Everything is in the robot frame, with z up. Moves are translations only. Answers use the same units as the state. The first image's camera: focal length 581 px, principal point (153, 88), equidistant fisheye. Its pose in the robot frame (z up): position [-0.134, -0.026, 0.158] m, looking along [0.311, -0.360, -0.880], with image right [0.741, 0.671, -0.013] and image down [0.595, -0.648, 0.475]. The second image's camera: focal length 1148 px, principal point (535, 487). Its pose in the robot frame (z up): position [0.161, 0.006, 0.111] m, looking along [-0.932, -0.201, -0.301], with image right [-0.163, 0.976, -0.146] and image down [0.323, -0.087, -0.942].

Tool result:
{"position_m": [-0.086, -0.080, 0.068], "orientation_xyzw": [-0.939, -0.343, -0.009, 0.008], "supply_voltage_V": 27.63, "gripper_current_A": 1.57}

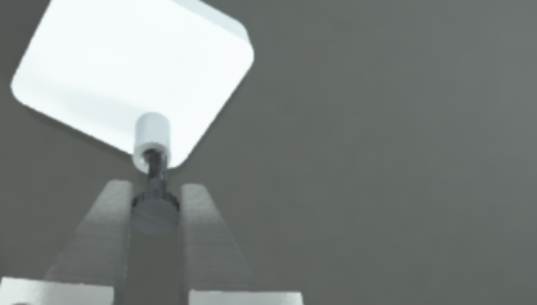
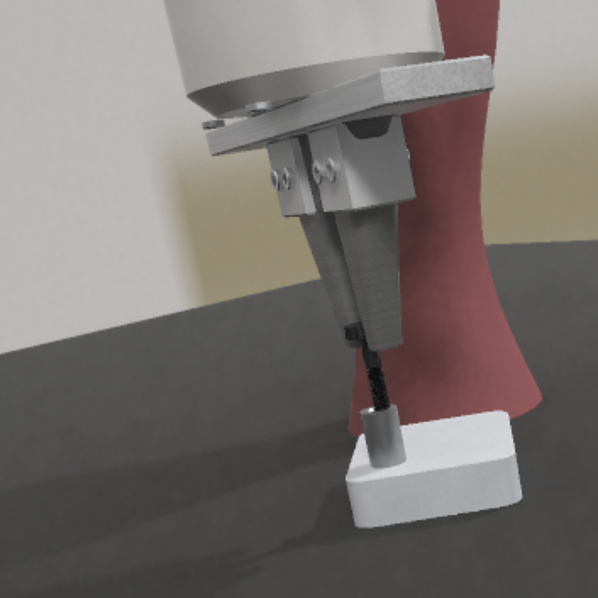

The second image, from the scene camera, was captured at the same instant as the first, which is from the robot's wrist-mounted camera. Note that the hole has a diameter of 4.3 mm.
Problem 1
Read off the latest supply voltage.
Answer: 27.63 V
